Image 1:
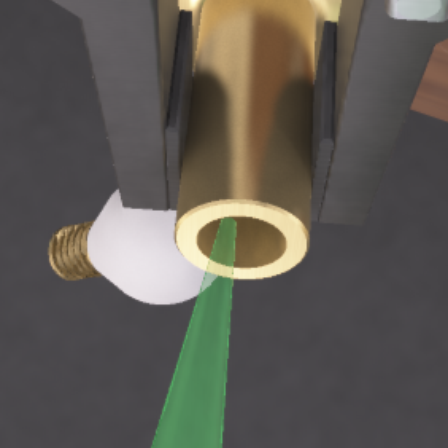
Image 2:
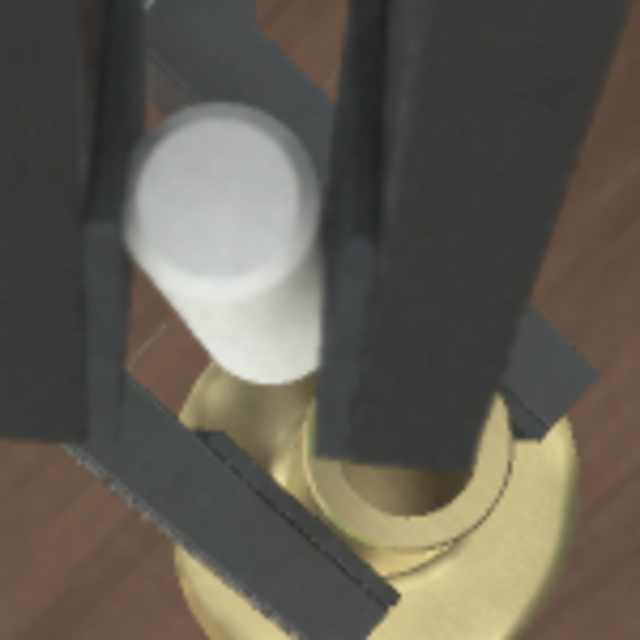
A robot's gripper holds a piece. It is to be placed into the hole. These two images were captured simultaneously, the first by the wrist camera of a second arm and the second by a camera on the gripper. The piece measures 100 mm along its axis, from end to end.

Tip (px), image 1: [228, 222]
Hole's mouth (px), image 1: [241, 243]
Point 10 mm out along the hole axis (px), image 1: [236, 306]
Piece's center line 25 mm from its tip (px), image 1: [195, 403]
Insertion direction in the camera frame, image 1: [0.05, -0.78, 0.62]
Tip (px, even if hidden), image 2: [294, 363]
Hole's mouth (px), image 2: [408, 446]
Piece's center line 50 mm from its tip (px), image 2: [266, 302]
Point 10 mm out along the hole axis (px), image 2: [417, 435]
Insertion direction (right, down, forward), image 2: [-0.01, 0.10, 1.00]
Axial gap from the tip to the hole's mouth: 5.3 mm
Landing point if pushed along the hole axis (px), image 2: [292, 370]
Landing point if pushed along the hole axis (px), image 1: [231, 187]
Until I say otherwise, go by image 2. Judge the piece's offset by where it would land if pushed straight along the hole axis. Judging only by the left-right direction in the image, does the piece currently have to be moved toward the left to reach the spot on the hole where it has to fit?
No
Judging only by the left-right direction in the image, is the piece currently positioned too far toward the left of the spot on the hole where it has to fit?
Yes
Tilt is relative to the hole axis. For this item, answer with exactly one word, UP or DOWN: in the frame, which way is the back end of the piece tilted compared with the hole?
DOWN
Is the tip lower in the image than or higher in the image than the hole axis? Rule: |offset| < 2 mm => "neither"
Higher
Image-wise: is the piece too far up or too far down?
Too far up
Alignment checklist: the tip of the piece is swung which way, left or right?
right
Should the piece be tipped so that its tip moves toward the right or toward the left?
Its tip should move toward the left.
